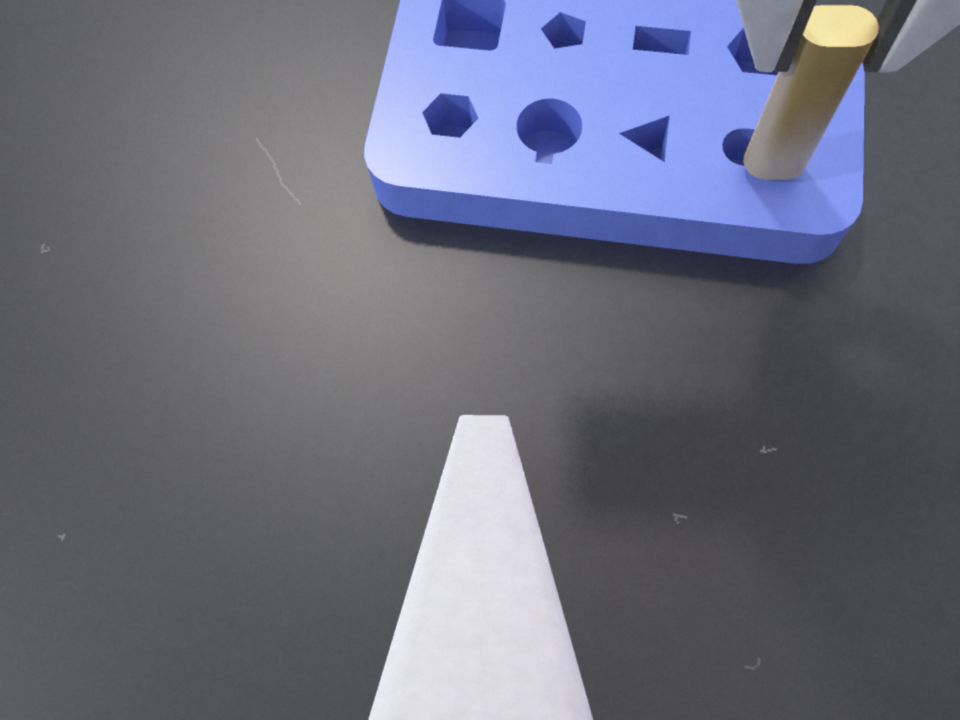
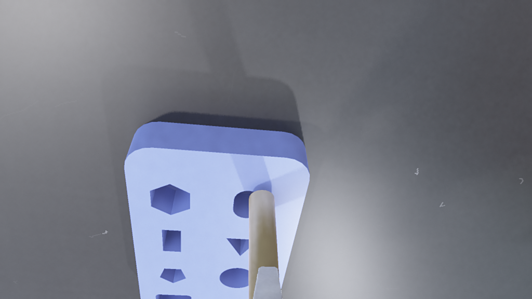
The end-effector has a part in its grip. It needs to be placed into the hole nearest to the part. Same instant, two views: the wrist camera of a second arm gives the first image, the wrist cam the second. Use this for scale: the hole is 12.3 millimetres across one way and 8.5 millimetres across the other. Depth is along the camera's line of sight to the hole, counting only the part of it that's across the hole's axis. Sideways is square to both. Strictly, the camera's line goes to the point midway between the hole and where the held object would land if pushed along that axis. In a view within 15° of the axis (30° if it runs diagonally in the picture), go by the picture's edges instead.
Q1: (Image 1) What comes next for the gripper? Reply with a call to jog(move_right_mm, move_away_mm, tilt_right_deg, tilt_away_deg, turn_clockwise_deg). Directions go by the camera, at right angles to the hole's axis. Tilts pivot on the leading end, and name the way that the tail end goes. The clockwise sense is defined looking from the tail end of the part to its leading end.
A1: jog(-4.4, 2.9, 0, 0, 7)
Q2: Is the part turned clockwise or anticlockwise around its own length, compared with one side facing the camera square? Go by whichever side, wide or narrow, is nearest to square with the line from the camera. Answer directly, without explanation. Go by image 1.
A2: anticlockwise
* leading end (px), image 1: [774, 161]
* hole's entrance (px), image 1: [754, 148]
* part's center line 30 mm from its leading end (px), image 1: [825, 53]
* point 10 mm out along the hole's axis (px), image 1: [768, 116]
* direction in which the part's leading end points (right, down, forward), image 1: [0.05, 0.36, 0.93]
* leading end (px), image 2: [261, 203]
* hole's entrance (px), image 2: [247, 204]
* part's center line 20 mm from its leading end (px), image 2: [263, 260]
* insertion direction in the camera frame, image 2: [-0.03, -0.64, 0.77]
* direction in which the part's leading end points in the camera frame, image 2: [-0.03, -0.64, 0.77]
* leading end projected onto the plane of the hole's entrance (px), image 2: [261, 198]
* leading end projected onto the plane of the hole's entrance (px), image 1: [771, 168]
